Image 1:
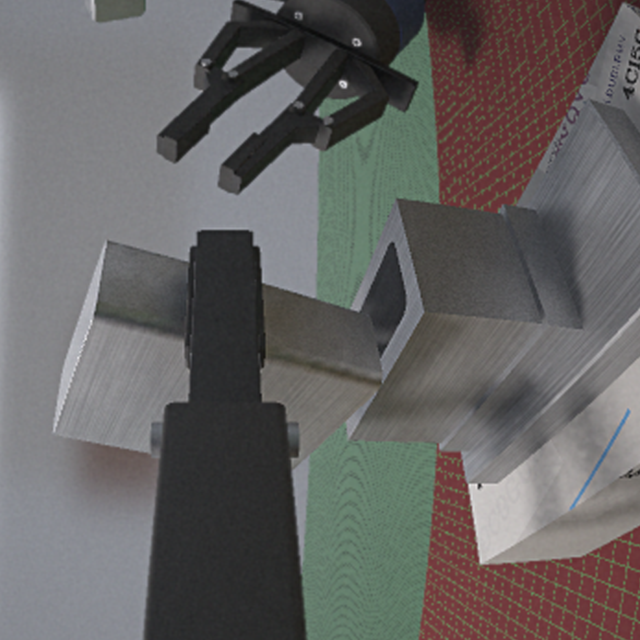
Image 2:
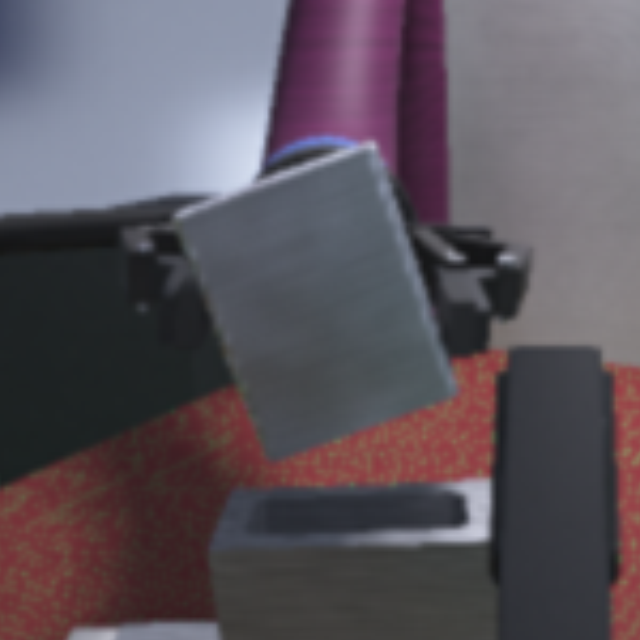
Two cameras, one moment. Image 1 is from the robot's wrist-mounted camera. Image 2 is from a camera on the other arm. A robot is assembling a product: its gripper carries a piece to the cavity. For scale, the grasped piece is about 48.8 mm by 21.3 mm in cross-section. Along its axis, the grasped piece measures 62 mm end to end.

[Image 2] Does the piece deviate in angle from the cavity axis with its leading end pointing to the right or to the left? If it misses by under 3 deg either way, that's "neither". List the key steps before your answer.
Leading end at (362, 417)
50 mm back along its center line: (291, 224)
If it were straight, that would be at (354, 212)
The difference has a component of 63.7 px to the left
At about 4.3 px/mm, that's 63.7 / 4.3 = 14.8 mm
Its back end leans asin(14.8 / 50) = 17° that way, so its leading end points to the right
Answer: Right

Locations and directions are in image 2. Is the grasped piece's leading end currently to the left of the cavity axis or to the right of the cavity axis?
Right

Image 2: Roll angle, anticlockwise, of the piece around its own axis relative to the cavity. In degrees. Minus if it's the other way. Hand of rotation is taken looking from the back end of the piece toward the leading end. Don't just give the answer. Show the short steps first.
Across its leading end, its midline runs from (269, 451) to (456, 383)
Matched to the cavity, that would run from (269, 448) to (457, 386)
So it's rolled about 5° anticlockwise
Answer: 5

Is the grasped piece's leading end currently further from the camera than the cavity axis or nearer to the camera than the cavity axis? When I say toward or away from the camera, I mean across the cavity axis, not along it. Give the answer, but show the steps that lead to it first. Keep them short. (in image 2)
Image 2: leading end at (362, 417), cavity at (358, 512)
Image 1: leading end at (323, 401), cavity at (371, 329)
Let g be the gap along the axis, d the offset away from image 2's camera, and s the offset to the right in image 2
s ≈ 2.1 mm
In image 2 it looks 23.1 mm out along the axis: 0.93 g + 0.38 d = 23.1
In image 1 it looks 18.8 mm across the axis (down is positive): 0.76 d + 0.65 s = 18.8
Solving: g = 15.5 mm, d = 22.9 mm
Answer: Further
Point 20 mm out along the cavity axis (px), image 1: (300, 324)
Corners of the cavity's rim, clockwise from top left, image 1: (392, 234), (408, 306), (351, 410), (344, 346)
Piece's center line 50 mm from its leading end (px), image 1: (127, 356)
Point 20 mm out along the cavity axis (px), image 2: (353, 429)
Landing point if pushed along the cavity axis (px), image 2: (364, 477)
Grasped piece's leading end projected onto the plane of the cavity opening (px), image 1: (381, 404)

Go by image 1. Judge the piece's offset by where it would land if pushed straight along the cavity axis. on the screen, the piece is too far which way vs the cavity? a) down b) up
a
